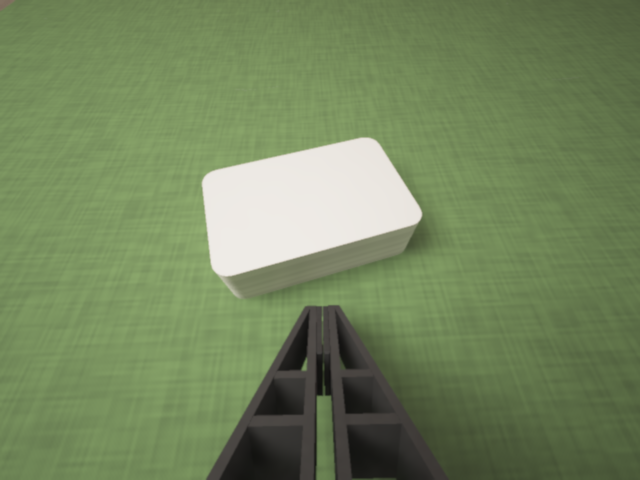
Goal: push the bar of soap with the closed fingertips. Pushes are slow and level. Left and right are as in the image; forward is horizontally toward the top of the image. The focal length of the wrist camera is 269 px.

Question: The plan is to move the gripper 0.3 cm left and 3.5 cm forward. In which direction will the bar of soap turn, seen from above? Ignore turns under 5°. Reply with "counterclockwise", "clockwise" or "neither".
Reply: neither

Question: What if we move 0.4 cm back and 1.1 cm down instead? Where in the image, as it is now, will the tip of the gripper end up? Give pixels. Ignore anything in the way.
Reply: (323, 342)

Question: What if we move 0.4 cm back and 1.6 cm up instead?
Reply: (322, 324)

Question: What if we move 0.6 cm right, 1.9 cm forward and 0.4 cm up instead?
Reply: (338, 269)
